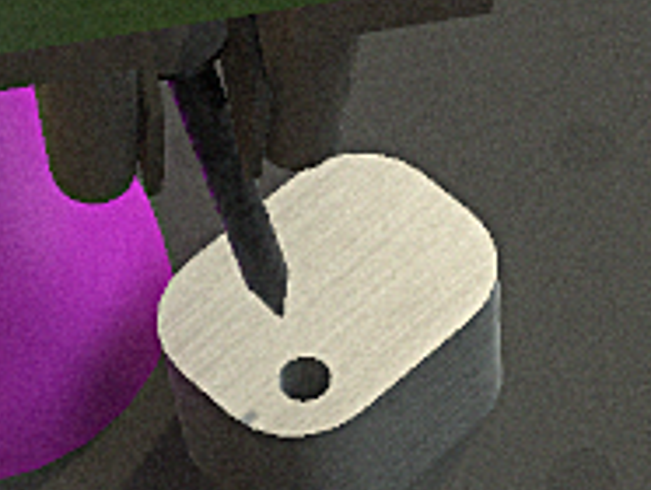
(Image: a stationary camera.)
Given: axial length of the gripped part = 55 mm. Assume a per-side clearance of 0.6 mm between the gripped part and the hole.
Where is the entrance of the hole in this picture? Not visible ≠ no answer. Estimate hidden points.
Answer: [304, 378]
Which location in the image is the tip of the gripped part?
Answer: [281, 314]
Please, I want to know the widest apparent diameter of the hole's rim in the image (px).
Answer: 54
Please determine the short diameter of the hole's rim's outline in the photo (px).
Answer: 45
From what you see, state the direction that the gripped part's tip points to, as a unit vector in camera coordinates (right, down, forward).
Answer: [0.18, 0.48, 0.86]
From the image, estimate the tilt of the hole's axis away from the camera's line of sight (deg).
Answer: 33
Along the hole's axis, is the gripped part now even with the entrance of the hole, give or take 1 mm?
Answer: no
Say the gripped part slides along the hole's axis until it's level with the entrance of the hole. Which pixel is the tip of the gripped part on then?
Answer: [289, 362]
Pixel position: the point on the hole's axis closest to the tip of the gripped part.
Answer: [297, 331]
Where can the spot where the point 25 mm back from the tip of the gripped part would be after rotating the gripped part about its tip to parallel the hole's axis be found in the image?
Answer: [261, 197]
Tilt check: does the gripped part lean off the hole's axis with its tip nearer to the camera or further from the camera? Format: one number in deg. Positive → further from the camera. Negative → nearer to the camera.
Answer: -2
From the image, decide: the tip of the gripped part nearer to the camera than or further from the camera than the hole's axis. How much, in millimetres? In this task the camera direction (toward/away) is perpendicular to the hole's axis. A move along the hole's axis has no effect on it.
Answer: 2.9 mm further
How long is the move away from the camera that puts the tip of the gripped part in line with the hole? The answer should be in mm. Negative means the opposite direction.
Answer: -2.9
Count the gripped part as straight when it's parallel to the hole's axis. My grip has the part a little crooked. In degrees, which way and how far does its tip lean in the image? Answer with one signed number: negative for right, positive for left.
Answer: -7°
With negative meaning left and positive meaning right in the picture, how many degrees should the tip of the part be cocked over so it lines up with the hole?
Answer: -7°
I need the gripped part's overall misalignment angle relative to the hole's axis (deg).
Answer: 7
